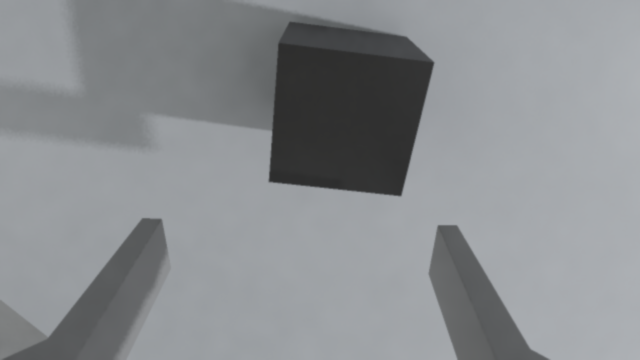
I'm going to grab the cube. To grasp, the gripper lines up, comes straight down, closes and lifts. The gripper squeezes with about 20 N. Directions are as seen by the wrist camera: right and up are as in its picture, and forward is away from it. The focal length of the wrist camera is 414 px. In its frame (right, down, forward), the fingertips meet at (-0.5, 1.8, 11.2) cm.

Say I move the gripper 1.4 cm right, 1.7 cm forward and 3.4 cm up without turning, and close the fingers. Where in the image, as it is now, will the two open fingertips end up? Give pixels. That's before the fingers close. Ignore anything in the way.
(233, 127) and (463, 133)

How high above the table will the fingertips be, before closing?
2.5 cm

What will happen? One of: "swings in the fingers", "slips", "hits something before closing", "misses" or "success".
success

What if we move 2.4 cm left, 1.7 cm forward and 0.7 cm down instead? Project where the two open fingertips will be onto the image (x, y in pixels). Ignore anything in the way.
(110, 259) and (341, 264)

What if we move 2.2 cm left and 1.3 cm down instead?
(85, 291) and (351, 296)

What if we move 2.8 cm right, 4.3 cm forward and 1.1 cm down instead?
(284, 255) and (476, 260)

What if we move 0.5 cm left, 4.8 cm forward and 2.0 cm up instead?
(199, 173) and (385, 177)

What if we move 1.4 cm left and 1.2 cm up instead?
(114, 199) and (381, 205)

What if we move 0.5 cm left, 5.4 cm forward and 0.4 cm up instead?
(203, 213) and (383, 218)

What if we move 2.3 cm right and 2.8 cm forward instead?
(264, 231) and (477, 236)
